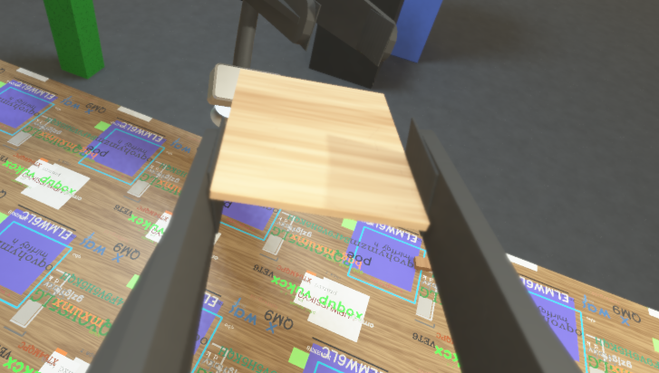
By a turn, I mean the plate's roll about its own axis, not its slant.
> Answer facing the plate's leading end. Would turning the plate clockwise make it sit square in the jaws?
Yes
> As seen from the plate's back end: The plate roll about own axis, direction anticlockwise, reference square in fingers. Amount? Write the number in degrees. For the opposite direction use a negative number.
-11
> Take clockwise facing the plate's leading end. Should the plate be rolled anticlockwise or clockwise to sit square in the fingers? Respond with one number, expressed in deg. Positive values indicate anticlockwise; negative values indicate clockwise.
-11
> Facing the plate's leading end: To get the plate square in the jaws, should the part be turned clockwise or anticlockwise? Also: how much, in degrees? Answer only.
11° clockwise
